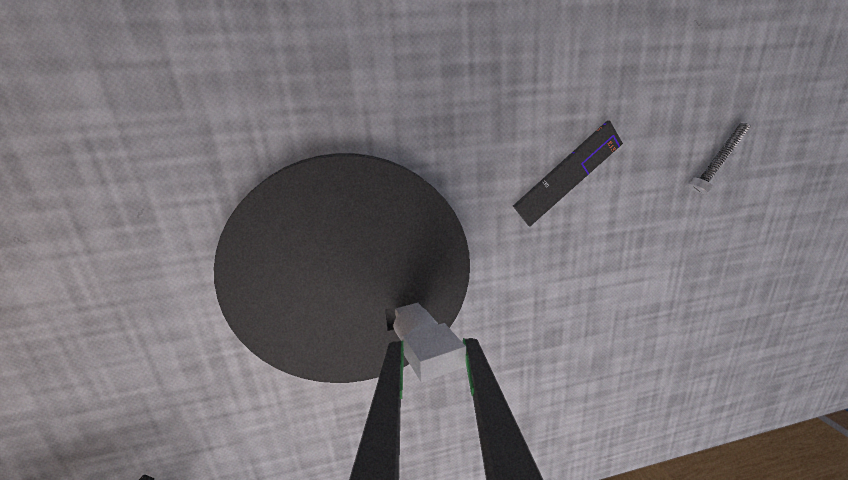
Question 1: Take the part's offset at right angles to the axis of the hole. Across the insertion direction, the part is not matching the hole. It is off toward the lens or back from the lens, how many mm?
Toward the lens, 3 mm.

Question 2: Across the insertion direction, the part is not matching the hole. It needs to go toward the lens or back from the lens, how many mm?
Back from the lens, 3 mm.

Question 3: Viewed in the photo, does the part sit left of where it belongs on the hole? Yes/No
No

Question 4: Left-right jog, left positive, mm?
5 mm

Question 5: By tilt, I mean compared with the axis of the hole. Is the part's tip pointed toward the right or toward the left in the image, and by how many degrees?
Toward the left, 12.0°

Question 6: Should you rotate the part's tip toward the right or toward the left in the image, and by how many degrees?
Toward the right, 12.0°
